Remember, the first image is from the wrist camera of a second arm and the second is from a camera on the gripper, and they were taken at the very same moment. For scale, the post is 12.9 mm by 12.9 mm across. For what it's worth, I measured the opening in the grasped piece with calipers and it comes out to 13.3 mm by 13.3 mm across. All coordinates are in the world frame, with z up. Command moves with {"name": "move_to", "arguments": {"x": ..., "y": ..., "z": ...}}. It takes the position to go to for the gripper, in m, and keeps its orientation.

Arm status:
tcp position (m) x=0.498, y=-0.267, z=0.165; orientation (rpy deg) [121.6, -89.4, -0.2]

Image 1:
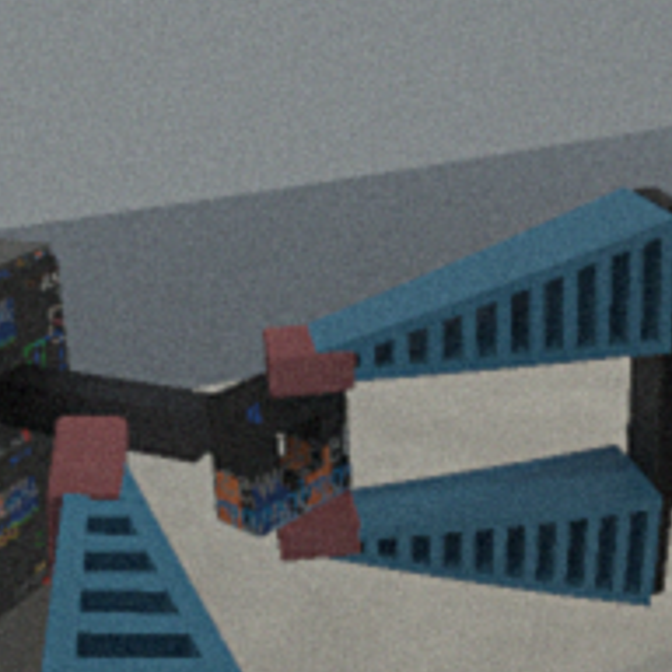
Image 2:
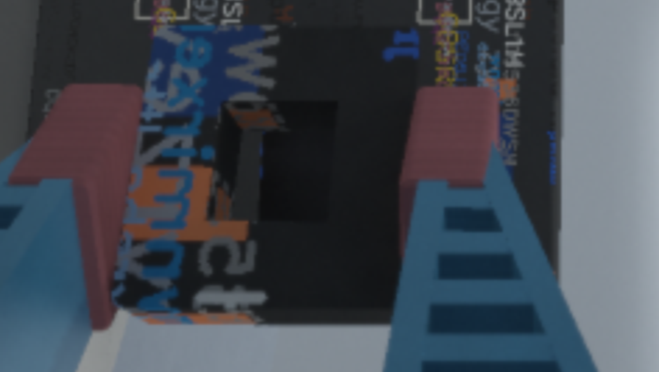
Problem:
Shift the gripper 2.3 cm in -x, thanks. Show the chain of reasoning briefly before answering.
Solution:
Now at x=0.498, y=-0.267, z=0.165
Move by x=-0.023, y=0.000, z=0.000
x: 0.498 - 0.023 = 0.475
y: -0.267 + 0.000 = -0.267
z: 0.165 + 0.000 = 0.165
So: {"name": "move_to", "arguments": {"x": 0.475, "y": -0.267, "z": 0.165}}
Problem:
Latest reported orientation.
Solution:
[121.6, -89.4, -0.2]
